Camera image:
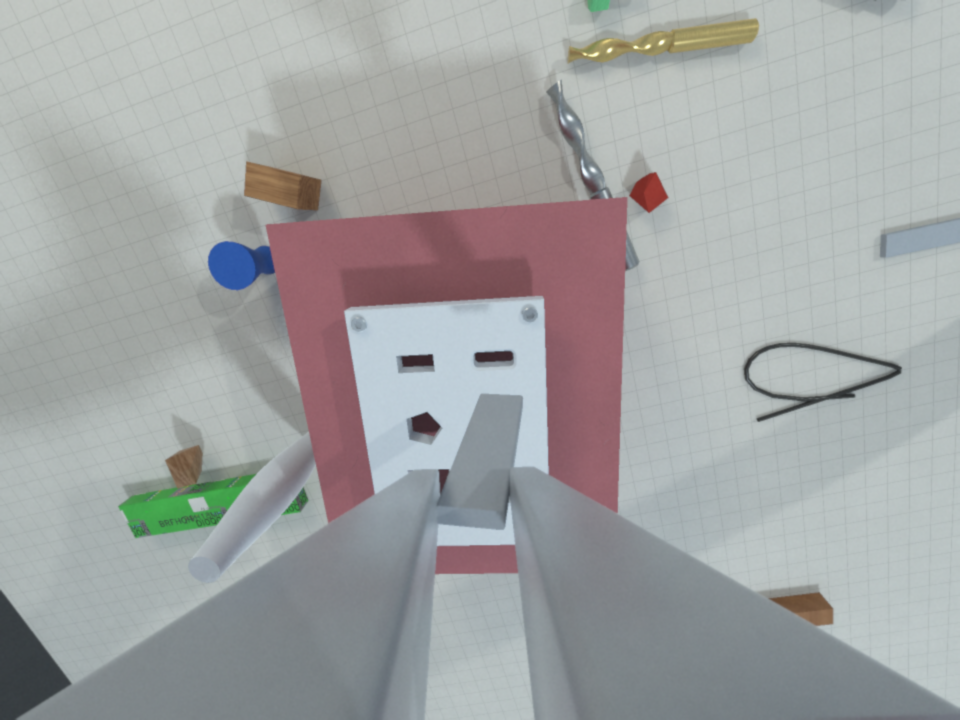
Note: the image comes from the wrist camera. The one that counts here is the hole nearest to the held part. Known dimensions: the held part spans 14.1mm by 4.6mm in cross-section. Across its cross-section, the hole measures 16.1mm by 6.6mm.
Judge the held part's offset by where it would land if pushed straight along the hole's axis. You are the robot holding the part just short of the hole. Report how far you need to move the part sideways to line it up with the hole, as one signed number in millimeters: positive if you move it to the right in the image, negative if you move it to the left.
-3.6 mm
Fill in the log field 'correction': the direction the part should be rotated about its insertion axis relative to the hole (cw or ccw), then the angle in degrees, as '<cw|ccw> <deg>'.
ccw 3.2
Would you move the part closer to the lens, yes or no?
Yes
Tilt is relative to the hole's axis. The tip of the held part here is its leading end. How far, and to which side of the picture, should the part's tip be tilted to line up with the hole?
5.5° to the left
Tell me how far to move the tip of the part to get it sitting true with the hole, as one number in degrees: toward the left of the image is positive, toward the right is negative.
5.5°
